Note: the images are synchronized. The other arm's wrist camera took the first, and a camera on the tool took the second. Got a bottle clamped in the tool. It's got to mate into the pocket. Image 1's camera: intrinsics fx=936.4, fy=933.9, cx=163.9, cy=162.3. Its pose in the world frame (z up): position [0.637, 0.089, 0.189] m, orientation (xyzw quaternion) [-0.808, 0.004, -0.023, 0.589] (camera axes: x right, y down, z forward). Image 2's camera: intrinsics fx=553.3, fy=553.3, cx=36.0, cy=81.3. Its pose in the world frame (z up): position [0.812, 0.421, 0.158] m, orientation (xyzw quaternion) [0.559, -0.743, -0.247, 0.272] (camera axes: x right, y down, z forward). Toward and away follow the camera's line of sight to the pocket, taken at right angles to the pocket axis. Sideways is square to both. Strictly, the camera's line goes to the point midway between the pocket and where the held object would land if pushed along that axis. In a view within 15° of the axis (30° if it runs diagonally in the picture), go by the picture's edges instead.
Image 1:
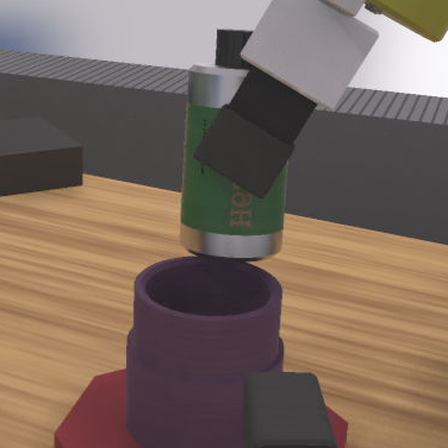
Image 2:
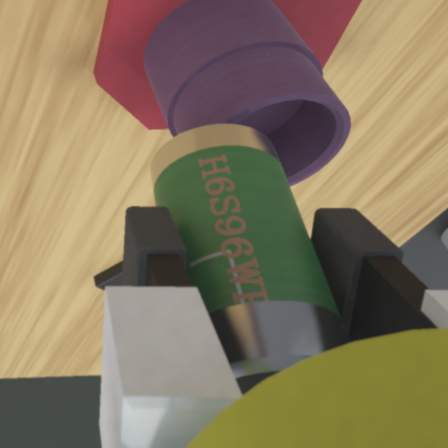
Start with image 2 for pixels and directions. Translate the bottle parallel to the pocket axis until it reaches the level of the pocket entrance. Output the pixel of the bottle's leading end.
(205, 149)
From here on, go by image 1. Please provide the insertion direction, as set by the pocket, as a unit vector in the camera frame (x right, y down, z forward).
[-0.03, 0.95, 0.31]
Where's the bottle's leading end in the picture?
(230, 249)
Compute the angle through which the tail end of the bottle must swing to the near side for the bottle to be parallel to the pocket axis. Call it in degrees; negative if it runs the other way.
8
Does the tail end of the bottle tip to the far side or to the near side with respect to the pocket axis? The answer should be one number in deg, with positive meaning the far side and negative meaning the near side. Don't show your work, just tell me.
8
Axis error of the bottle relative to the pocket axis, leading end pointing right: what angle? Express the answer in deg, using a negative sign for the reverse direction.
0
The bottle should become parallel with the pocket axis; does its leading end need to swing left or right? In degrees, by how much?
0°
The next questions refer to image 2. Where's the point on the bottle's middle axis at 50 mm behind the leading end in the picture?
(257, 333)
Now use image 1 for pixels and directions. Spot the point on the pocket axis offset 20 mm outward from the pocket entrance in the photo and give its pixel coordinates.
(211, 228)
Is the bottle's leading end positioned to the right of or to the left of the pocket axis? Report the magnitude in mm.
Right, 7 mm
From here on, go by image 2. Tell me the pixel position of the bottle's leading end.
(210, 159)
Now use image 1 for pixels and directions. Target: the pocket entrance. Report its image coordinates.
(208, 285)
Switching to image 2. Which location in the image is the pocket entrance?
(271, 151)
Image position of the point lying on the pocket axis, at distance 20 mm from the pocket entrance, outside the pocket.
(303, 205)
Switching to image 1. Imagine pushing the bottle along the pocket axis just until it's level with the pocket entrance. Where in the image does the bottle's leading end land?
(229, 260)
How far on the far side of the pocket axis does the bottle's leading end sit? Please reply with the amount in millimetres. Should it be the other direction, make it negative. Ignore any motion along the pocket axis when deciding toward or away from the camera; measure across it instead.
21
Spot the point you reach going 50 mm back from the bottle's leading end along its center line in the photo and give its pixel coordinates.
(239, 106)
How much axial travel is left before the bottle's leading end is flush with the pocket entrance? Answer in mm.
4 mm
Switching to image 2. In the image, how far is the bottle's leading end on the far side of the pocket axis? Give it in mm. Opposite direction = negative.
-15
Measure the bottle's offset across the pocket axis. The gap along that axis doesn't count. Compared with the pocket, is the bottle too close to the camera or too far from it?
Too close
